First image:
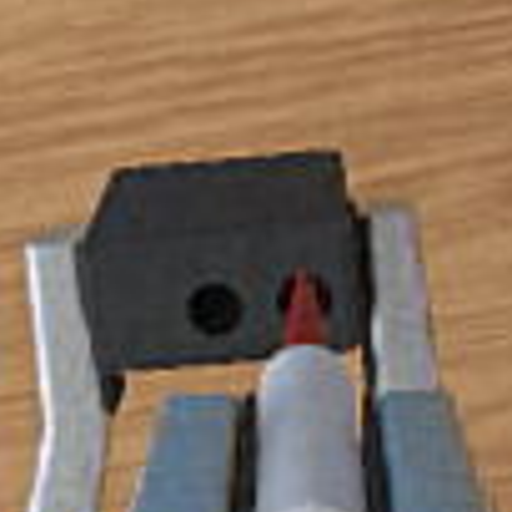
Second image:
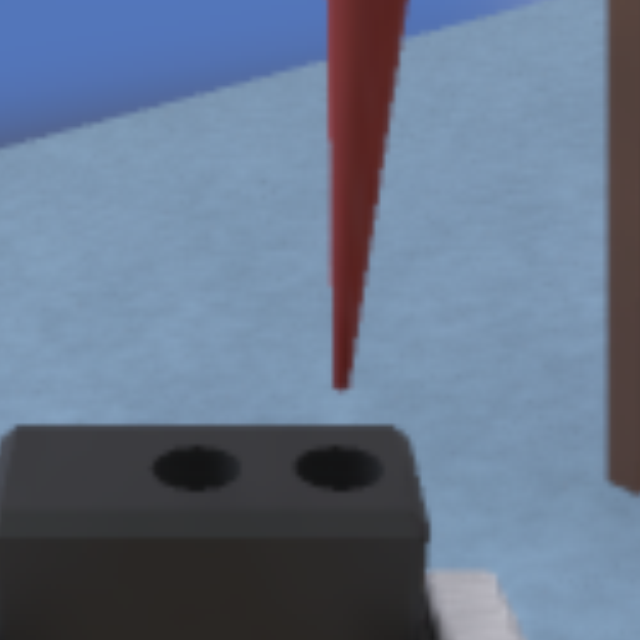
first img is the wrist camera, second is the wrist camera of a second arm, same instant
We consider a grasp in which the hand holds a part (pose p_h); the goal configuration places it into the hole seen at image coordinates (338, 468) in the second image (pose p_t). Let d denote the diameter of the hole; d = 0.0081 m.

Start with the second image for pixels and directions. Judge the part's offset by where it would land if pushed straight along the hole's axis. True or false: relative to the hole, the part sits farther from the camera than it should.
True

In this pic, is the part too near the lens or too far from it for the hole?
Too far

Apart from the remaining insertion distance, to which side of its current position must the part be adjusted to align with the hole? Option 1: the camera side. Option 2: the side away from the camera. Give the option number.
1
